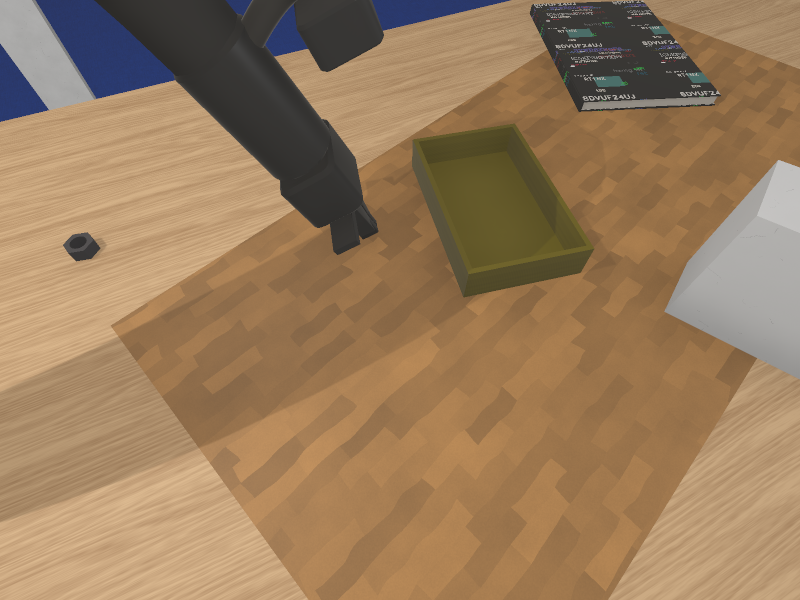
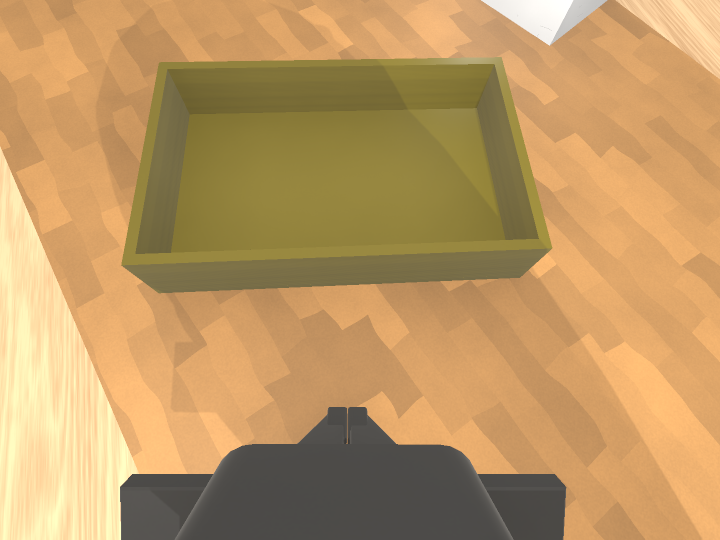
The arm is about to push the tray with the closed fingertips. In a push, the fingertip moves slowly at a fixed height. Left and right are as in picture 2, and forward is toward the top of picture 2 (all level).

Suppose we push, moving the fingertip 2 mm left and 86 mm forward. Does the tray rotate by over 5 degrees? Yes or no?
No

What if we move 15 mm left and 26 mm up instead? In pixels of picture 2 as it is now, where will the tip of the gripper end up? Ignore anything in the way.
[294, 425]

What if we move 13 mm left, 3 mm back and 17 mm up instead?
[303, 438]

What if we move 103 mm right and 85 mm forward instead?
[587, 215]
